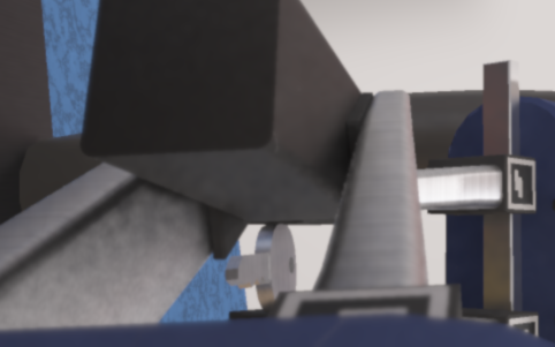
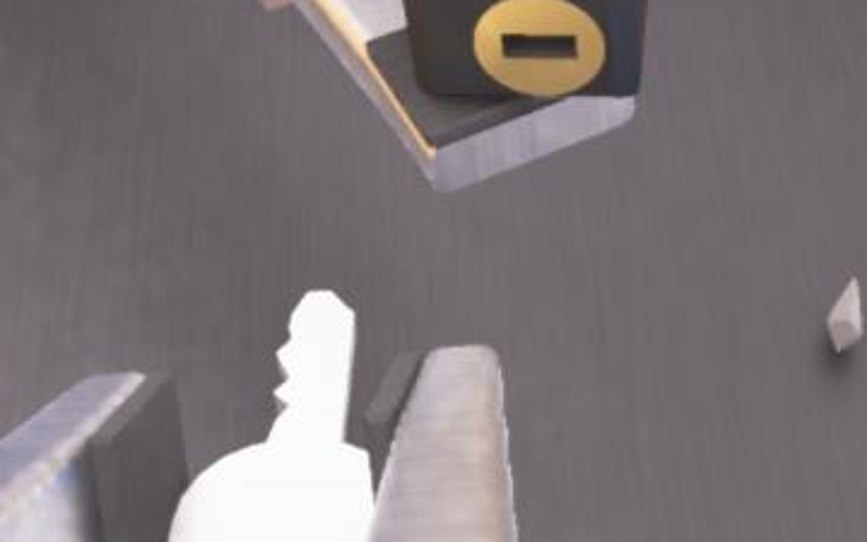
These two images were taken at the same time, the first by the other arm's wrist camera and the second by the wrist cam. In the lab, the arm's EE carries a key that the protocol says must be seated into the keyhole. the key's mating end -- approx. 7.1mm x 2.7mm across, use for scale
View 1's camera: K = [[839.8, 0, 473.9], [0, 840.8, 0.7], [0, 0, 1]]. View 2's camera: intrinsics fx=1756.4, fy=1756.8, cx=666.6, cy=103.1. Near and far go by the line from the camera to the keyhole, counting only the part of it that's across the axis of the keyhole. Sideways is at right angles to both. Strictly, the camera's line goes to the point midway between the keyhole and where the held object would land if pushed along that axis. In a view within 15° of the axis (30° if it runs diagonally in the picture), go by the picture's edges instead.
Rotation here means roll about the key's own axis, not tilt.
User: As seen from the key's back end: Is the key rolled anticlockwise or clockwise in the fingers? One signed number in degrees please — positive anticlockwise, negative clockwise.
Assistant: -6

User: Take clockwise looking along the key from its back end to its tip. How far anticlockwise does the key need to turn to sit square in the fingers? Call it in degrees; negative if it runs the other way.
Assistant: 6

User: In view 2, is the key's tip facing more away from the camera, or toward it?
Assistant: Away
